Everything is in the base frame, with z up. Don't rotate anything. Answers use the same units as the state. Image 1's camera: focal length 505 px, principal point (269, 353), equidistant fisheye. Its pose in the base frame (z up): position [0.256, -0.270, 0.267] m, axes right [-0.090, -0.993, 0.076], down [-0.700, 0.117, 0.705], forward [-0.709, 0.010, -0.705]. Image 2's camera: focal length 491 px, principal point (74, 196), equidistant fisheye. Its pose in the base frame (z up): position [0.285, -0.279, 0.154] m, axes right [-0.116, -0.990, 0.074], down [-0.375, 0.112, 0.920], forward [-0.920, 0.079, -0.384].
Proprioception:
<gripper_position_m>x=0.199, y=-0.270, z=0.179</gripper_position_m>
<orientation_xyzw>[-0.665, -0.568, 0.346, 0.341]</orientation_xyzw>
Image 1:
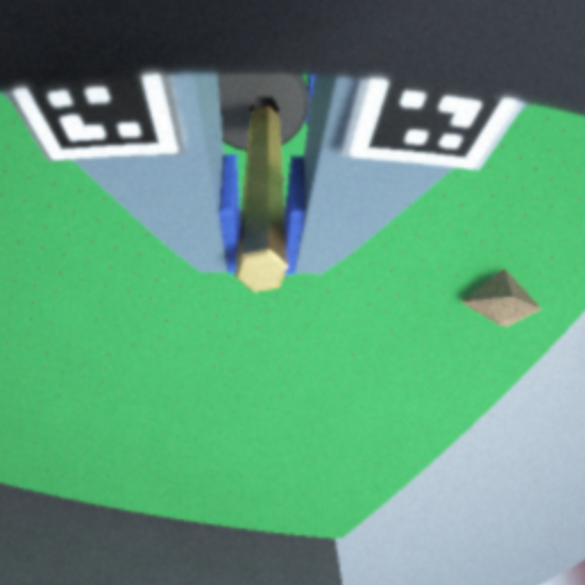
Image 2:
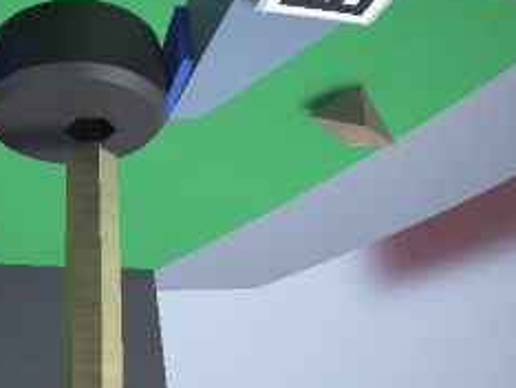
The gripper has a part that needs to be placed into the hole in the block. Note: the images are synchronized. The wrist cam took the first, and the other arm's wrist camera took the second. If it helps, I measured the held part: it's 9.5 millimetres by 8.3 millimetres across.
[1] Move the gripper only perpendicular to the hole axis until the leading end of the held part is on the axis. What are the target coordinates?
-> x=0.201, y=-0.270, z=0.179
